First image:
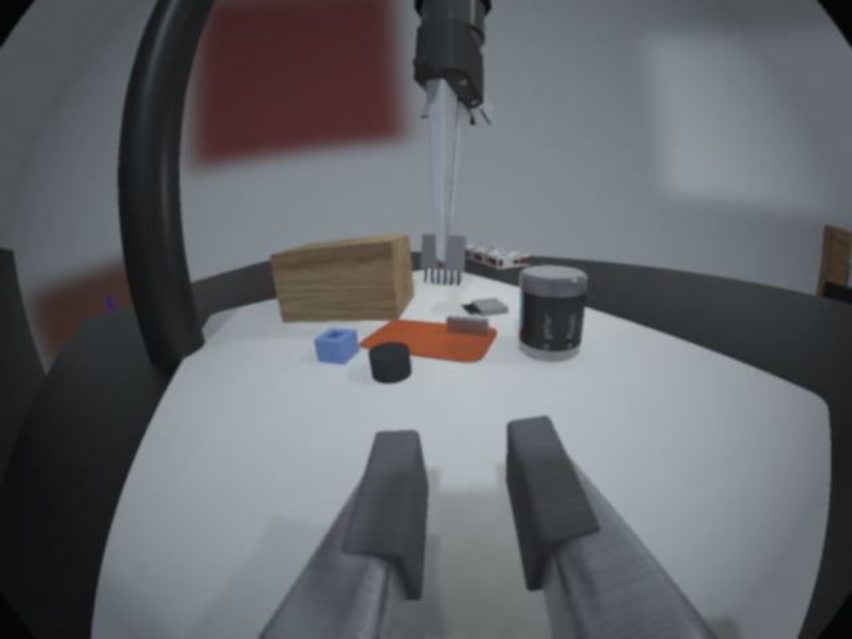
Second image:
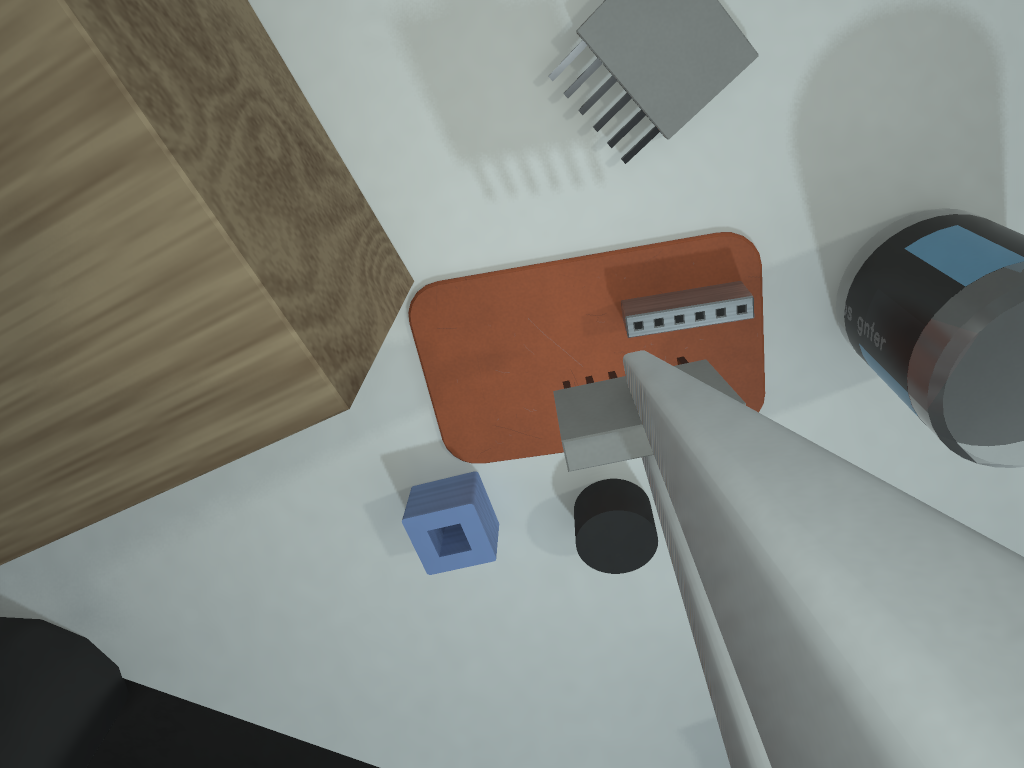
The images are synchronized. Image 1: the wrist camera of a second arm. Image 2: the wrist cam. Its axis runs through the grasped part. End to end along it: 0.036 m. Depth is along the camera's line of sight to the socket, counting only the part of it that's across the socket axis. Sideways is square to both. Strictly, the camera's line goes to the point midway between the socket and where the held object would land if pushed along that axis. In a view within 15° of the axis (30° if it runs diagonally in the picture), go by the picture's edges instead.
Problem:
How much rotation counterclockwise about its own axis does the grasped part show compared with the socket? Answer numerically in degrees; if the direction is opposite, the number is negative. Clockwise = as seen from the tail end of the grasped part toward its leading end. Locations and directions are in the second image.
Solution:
+1.8
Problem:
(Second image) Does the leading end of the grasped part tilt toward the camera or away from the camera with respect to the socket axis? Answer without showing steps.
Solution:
away
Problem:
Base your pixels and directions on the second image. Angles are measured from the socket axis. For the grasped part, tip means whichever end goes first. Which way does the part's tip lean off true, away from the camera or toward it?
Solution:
Away
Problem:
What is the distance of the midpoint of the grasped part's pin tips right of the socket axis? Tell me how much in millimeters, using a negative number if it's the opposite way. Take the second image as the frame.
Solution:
-18.5
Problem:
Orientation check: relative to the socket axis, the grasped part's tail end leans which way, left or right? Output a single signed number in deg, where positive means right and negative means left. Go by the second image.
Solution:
+5.5
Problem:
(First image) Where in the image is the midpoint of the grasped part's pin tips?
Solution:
(441, 284)
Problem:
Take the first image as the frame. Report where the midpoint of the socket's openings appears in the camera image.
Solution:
(467, 318)
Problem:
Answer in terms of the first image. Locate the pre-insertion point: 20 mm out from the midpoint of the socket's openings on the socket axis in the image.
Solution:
(466, 291)
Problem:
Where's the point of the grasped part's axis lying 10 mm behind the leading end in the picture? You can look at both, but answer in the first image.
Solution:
(442, 270)
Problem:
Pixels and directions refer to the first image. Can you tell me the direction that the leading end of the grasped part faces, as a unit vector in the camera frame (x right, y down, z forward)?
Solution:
[-0.04, 0.97, 0.25]
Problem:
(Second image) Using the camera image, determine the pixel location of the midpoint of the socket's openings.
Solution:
(689, 317)
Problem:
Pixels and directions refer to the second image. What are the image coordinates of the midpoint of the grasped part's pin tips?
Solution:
(623, 372)
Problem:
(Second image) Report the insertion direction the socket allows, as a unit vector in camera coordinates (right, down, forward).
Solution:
[0.04, -0.46, 0.88]
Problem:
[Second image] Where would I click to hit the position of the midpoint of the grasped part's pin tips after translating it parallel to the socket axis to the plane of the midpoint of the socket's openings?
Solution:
(613, 327)
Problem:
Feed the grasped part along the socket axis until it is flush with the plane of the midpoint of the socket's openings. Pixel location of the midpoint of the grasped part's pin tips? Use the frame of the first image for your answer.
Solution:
(443, 316)
